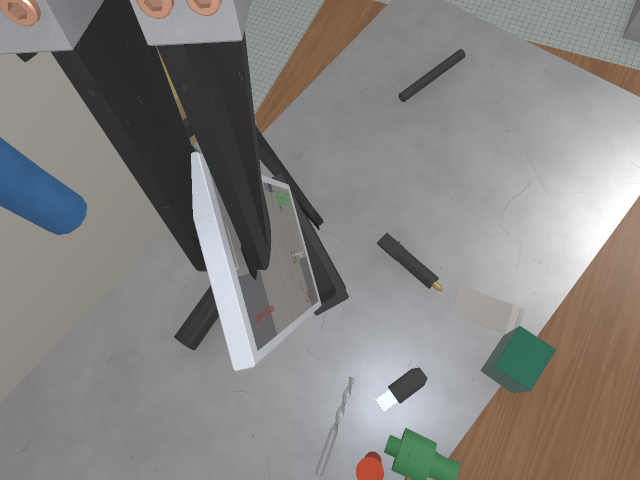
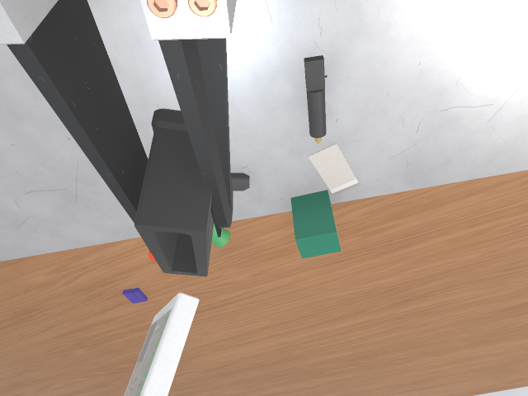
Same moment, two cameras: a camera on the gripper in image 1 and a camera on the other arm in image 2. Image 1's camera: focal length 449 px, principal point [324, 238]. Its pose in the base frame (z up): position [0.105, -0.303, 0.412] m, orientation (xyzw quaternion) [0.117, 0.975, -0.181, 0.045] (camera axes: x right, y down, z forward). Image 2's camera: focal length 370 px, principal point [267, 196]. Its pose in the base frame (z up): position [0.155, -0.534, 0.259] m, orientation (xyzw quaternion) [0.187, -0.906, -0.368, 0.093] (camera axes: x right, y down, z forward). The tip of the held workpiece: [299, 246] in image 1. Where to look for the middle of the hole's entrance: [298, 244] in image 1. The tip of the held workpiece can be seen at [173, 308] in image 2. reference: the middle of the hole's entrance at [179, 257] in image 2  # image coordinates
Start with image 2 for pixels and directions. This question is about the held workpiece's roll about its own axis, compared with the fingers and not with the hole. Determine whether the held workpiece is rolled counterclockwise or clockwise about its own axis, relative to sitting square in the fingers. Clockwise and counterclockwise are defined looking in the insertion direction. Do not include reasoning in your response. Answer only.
Counterclockwise
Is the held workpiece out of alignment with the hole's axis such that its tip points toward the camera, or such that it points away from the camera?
Away
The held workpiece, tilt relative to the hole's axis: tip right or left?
Right
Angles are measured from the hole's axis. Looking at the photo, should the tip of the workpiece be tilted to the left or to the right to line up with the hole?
To the left.
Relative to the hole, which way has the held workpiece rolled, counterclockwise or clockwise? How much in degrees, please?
13° clockwise
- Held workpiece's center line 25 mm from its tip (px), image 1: [287, 248]
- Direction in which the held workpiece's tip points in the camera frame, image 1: [0.18, -0.02, 0.98]
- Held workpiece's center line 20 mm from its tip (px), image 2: [154, 360]
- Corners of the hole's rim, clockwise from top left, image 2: [152, 230], [190, 234], [197, 274], [172, 272]
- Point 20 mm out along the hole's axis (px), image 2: [172, 305]
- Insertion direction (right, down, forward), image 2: [0.06, -0.92, 0.38]
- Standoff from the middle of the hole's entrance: 21 mm
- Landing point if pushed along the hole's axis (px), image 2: [181, 257]
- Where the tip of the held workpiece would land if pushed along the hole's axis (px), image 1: [299, 245]
